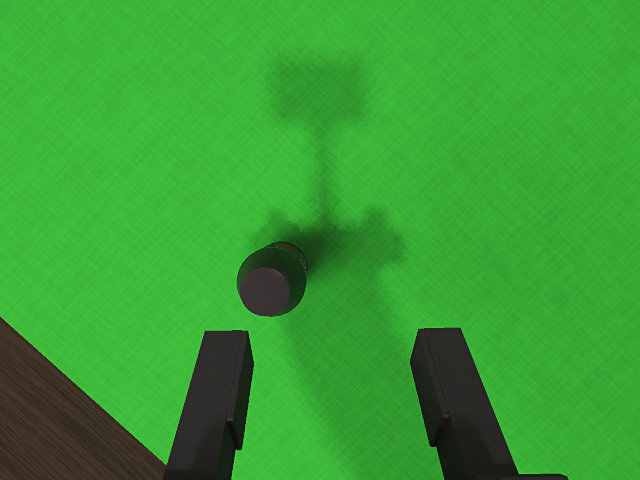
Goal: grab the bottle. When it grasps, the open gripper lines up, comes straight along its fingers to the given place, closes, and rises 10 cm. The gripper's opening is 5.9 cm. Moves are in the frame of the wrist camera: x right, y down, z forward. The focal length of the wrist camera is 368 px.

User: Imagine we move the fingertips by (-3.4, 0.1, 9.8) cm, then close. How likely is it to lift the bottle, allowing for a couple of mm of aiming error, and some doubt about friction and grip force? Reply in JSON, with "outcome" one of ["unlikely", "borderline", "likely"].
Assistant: {"outcome": "borderline"}
